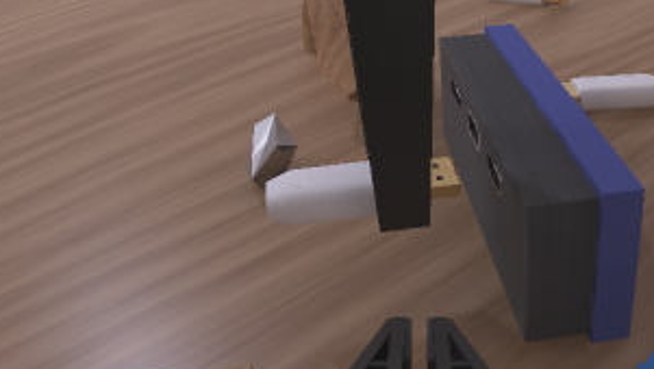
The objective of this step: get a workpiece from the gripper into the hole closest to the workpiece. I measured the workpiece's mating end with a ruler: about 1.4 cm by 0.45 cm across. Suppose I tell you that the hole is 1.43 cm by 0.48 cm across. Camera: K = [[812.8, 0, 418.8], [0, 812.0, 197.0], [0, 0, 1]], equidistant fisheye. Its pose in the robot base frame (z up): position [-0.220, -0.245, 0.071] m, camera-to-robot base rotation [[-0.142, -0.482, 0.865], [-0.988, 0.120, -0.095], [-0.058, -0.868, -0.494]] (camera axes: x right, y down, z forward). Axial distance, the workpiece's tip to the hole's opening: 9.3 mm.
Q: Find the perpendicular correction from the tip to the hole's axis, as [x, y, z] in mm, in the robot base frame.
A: [0.0, 0.0, 0.0]

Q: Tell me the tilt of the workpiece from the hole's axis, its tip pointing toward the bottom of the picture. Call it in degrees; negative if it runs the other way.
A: 0

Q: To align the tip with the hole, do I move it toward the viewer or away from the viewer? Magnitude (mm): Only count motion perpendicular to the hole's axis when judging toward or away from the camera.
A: Unclear from this view: probably between 7.0 mm toward and 5.0 mm away. A closer look or another angle would help.

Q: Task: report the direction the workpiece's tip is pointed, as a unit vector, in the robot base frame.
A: [0.00, -1.00, 0.00]

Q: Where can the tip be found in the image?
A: (455, 178)

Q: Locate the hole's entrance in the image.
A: (494, 173)

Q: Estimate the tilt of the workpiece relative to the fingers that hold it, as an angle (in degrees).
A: 90

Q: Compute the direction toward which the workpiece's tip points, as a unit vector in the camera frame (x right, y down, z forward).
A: [0.99, -0.12, 0.09]

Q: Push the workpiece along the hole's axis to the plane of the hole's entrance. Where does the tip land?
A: (494, 173)

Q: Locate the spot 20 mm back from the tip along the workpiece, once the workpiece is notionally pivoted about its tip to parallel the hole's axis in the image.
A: (371, 188)

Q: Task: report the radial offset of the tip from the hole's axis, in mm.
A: 0.0
